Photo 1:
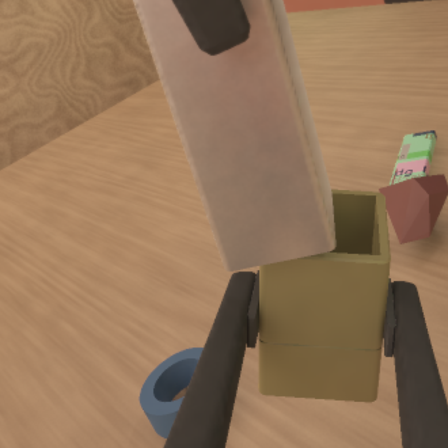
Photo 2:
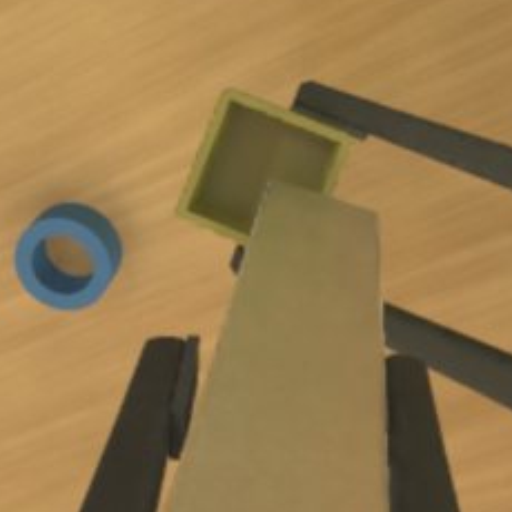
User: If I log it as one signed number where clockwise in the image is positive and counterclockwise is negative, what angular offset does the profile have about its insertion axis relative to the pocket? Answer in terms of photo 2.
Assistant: -4°
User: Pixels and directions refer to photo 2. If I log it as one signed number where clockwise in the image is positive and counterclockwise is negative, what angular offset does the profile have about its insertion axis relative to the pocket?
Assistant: -4°
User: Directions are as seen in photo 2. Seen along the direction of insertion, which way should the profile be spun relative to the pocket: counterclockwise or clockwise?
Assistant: It should be spun clockwise.
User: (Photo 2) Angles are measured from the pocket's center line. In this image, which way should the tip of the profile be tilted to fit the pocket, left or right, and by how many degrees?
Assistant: Left, 4 degrees
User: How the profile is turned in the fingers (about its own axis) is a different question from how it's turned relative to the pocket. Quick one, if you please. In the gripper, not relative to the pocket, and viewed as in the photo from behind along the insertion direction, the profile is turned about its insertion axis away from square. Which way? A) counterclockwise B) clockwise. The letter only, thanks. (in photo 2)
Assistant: B
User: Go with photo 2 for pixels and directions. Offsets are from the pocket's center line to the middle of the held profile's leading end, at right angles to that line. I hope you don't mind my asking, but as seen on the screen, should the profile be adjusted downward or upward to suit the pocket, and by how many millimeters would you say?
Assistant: Upward, 12.0 mm
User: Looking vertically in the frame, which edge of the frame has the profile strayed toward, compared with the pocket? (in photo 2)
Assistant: The bottom edge
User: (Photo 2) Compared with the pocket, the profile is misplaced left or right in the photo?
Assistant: Right
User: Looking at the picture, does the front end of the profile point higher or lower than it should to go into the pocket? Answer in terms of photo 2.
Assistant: higher
